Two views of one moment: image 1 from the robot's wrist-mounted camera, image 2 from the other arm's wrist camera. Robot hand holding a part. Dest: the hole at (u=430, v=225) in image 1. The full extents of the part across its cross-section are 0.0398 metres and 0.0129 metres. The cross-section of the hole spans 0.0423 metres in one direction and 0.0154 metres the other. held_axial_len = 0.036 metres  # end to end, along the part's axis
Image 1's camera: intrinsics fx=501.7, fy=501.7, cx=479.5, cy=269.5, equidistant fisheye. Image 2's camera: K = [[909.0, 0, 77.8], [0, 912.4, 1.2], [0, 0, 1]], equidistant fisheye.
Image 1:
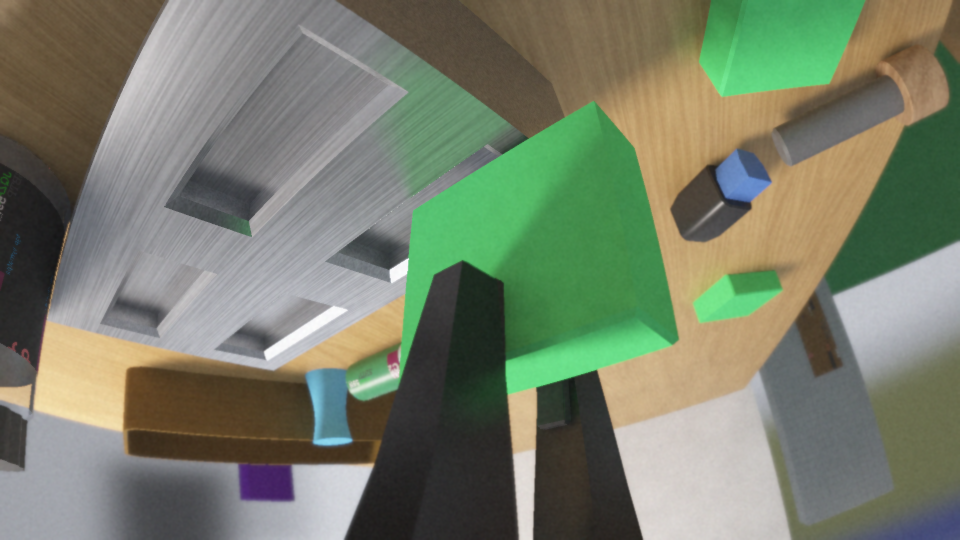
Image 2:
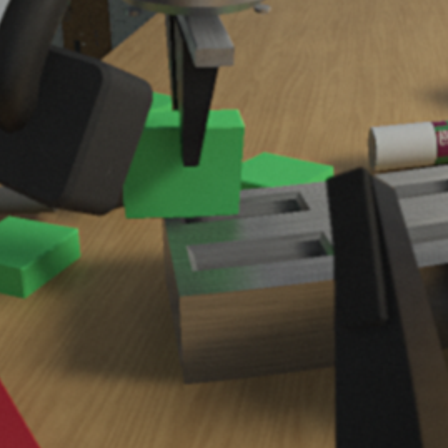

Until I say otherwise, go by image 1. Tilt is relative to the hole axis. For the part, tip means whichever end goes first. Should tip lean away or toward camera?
toward

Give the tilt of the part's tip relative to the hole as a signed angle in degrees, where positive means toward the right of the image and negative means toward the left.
+9°

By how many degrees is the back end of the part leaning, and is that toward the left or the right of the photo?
9°, toward the left.

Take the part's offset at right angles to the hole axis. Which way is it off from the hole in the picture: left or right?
Right

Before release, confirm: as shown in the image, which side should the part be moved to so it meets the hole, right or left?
Left

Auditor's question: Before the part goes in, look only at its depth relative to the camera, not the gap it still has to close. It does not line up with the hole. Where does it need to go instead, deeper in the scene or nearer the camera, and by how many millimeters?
Deeper in the scene, 14.2 mm
